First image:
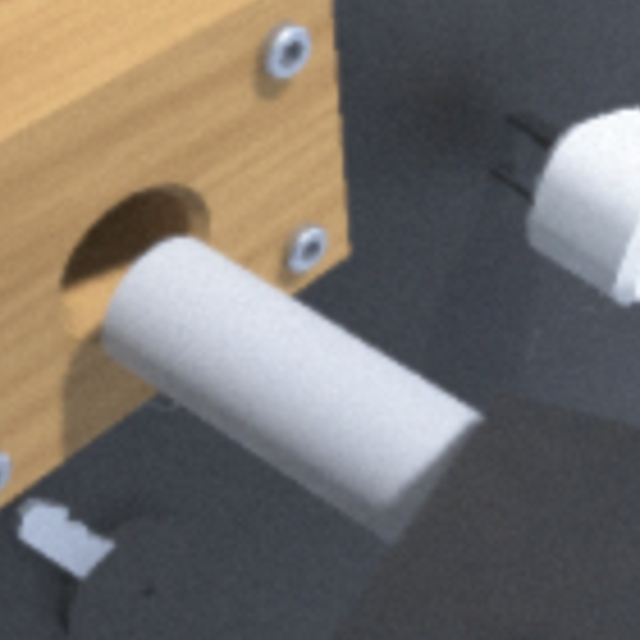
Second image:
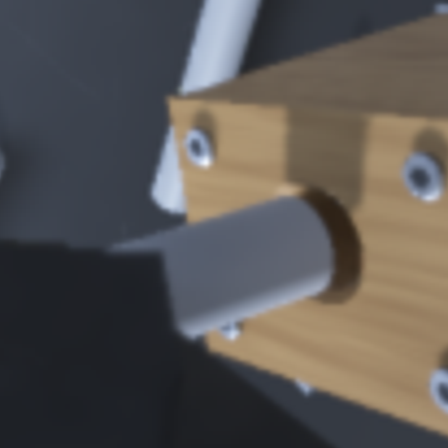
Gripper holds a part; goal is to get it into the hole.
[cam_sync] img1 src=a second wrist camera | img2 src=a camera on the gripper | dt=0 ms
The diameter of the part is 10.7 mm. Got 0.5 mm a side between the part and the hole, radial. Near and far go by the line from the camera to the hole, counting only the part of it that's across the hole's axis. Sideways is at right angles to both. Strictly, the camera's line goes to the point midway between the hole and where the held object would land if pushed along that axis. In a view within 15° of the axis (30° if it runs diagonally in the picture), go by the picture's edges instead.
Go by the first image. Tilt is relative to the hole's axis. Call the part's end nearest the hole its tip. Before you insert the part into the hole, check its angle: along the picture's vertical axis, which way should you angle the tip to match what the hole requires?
Up

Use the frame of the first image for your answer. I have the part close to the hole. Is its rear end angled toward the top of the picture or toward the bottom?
Top

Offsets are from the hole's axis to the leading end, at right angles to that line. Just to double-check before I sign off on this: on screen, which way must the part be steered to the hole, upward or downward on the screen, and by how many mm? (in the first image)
Upward, 1.2 mm

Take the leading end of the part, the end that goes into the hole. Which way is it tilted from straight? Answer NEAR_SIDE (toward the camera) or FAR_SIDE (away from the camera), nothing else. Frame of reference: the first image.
NEAR_SIDE
